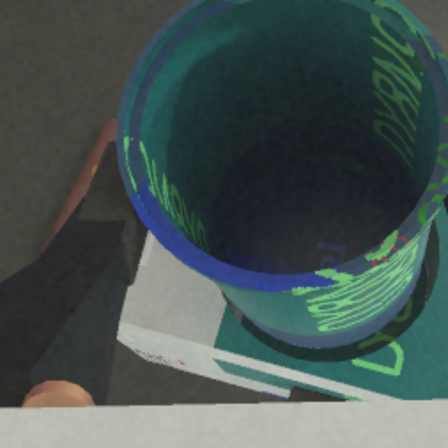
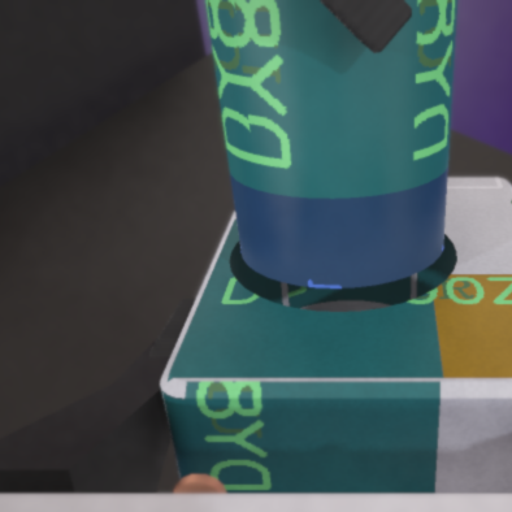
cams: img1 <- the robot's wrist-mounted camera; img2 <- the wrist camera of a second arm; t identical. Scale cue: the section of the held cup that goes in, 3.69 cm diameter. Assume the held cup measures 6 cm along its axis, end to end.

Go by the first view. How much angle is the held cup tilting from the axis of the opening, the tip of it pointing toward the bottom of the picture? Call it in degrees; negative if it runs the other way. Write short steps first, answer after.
Tip at (321, 246)
50 mm back along its center line: (294, 150)
If it were straight, that would be at (315, 150)
The difference has a component of 0.5 px toward the top of the picture
At about 7.09 px/mm, that's 0.5 / 7.09 = 0.1 mm
Its rear end leans asin(0.1 / 50) = 0° that way
Final answer: 0
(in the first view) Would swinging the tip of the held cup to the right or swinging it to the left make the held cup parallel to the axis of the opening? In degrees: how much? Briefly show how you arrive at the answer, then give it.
Tip at (321, 246)
50 mm back along its center line: (294, 150)
If it were straight, that would be at (315, 150)
The difference has a component of 20.9 px to the left
At about 7.56 px/mm, that's 20.9 / 7.56 = 2.8 mm
Its rear end leans asin(2.8 / 50) = 3° that way, so its tip points to the right
Final answer: 3° left
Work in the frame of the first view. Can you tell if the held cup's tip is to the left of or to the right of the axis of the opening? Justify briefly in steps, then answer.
Tip at (321, 246), opening at (326, 248)
Gap along the axis ≈ 1.4 mm
Pushed straight in, it lands at (321, 248)
Its miss has a component of 5.4 px to the left
Scale that way ≈ 5.45 px/mm
Offset = 5.4 / 5.45 = 1.0 mm
Final answer: Left
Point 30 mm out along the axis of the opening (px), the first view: (324, 199)
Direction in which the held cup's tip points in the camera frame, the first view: [0.08, 0.33, 0.94]
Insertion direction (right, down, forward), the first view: [0.02, 0.33, 0.94]
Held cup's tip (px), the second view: (343, 242)
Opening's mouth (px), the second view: (344, 252)
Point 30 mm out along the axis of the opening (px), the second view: (339, 85)
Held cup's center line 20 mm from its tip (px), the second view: (338, 133)
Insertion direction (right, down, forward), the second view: [0.00, 0.85, 0.53]
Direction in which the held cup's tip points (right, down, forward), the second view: [0.01, 0.88, 0.48]
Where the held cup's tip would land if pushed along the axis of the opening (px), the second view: (343, 249)
